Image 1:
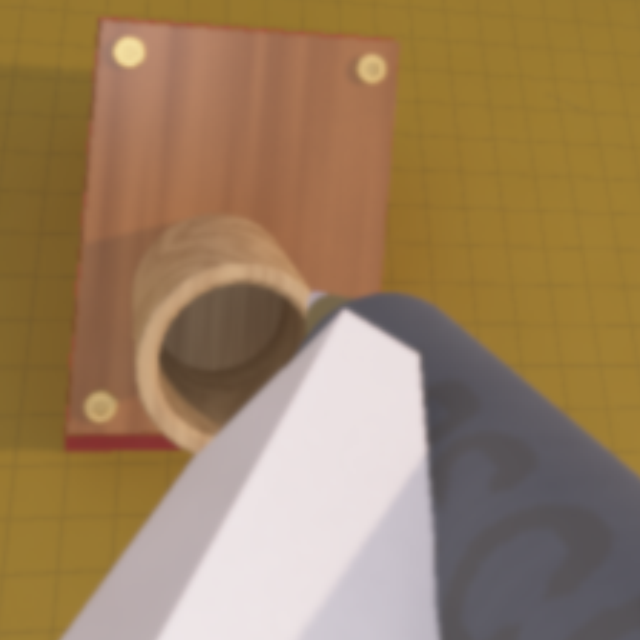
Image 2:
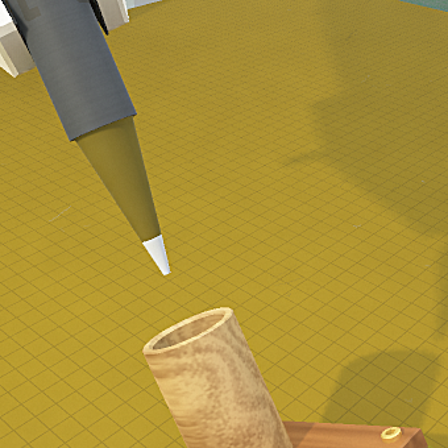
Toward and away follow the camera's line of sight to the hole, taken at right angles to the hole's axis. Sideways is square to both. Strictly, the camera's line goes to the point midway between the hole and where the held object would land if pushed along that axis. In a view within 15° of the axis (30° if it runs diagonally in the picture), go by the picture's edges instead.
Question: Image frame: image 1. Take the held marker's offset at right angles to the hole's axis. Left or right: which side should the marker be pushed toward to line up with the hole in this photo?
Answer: left
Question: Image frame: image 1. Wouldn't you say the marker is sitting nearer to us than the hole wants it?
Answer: Yes
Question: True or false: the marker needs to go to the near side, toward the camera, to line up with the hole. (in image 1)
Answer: False
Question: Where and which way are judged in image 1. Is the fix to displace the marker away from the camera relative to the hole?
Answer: Yes
